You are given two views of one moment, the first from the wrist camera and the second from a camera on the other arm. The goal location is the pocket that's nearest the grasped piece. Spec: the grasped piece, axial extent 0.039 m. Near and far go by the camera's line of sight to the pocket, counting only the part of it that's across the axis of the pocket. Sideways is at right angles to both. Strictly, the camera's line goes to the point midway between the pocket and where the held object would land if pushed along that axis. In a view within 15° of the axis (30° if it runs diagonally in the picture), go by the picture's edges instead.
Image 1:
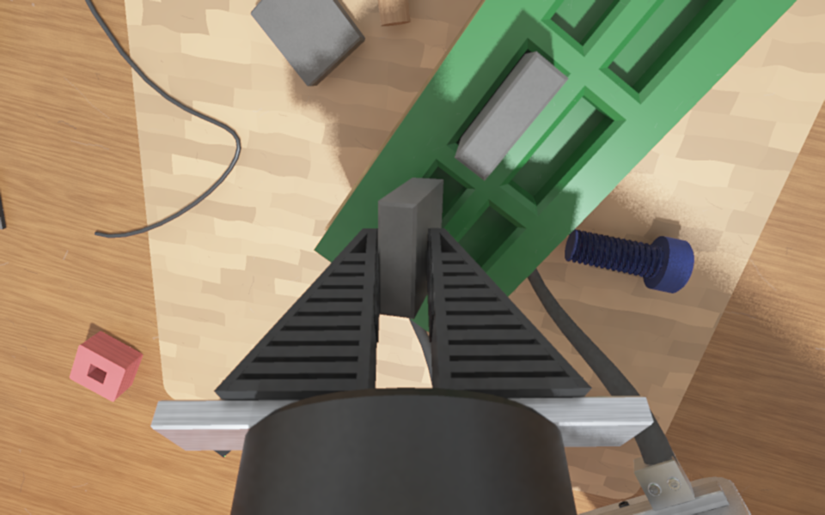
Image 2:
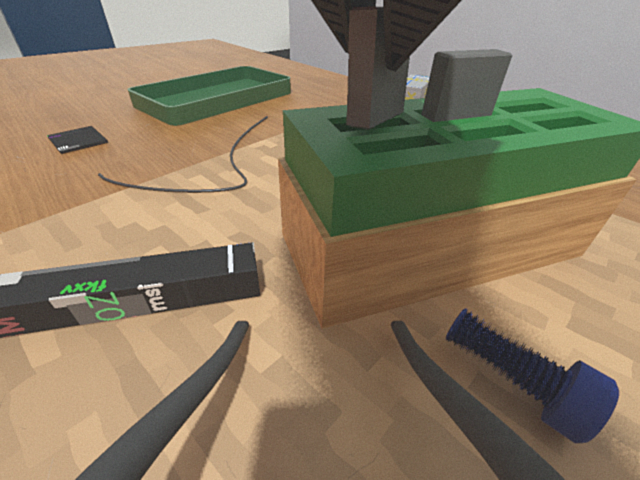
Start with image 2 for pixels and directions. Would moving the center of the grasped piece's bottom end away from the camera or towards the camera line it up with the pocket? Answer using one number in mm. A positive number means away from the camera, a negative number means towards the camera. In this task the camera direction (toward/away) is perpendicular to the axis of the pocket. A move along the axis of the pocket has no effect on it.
+2.8
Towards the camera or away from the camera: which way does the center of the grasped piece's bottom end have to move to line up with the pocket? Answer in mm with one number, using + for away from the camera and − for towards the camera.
+2.8
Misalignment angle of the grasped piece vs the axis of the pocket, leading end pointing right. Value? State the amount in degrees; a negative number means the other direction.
+3.3
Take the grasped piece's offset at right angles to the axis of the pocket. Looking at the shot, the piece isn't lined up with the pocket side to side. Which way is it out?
Right
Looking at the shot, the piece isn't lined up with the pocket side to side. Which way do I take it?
Left
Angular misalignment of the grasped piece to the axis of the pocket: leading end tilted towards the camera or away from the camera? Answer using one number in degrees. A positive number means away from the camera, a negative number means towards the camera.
-5.4
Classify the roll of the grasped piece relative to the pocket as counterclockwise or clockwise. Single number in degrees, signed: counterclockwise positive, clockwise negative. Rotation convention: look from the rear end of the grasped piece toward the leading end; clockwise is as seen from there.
+35.4
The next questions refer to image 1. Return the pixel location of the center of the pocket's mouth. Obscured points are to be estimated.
(421, 217)
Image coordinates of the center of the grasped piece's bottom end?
(426, 225)
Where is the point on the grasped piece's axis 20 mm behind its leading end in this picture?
(412, 242)
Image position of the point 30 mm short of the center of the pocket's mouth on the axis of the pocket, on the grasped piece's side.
(407, 250)
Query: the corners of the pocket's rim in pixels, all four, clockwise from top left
(437, 167), (466, 190), (407, 263), (379, 243)
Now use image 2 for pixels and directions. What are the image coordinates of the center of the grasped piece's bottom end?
(376, 120)
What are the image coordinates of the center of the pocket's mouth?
(374, 120)
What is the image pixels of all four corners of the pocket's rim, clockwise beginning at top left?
(332, 119), (401, 112), (415, 122), (343, 130)
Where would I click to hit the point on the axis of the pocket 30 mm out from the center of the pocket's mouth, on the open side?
(384, 40)
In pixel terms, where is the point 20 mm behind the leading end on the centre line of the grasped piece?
(380, 66)
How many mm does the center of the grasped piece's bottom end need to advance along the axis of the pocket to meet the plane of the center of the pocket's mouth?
1.4 mm
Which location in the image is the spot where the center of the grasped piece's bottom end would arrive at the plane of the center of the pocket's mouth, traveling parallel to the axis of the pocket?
(376, 123)
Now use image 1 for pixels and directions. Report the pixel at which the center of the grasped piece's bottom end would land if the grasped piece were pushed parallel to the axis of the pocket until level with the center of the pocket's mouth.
(427, 224)
